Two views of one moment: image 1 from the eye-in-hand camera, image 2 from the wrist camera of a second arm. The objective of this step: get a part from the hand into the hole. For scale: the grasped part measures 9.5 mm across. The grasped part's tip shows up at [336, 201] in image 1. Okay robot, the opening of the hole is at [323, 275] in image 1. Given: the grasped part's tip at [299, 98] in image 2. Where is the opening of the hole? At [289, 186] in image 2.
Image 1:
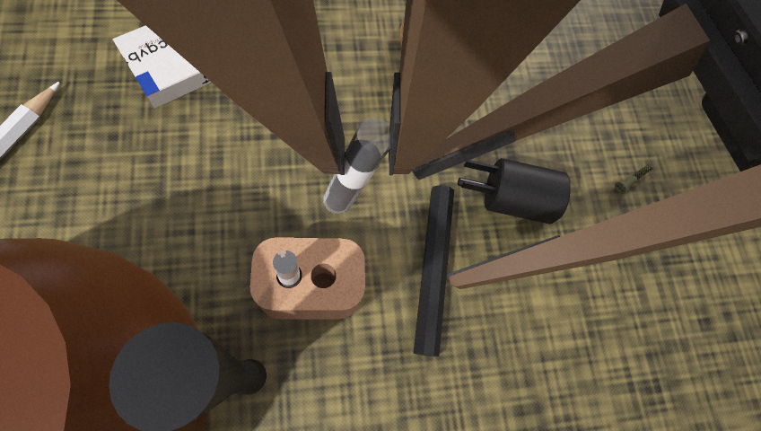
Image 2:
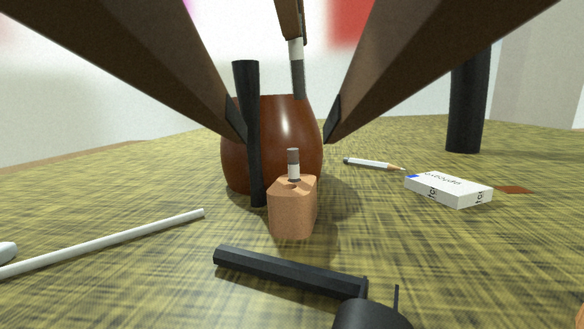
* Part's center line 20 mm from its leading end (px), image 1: [350, 178]
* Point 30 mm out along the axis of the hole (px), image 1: [323, 260]
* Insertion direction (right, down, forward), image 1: [-0.12, 0.32, 0.94]
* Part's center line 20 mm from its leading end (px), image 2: [297, 66]
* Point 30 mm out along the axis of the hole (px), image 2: [287, 148]
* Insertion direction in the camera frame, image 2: [0.05, 0.96, 0.27]
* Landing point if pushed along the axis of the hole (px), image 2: [303, 189]
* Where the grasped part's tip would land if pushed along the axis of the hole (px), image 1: [332, 250]
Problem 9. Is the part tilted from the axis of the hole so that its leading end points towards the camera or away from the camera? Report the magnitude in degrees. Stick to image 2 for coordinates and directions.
9° away
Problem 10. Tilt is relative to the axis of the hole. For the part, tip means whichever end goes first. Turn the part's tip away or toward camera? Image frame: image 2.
toward
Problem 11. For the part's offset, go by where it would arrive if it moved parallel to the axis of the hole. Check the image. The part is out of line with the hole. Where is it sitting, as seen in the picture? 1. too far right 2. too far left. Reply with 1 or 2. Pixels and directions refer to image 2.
1
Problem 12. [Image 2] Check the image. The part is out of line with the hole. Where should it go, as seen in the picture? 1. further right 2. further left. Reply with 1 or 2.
2
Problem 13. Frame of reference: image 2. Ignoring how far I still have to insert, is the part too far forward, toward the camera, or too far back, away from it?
It's too far forward.
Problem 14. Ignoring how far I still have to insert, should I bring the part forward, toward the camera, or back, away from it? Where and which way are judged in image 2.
I should bring it back.
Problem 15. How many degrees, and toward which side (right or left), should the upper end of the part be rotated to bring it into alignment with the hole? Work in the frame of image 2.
3° to the right
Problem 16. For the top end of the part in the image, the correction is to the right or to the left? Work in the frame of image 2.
right
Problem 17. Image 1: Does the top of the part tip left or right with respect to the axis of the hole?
Right
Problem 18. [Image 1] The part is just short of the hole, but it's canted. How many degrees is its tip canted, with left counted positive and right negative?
+10°
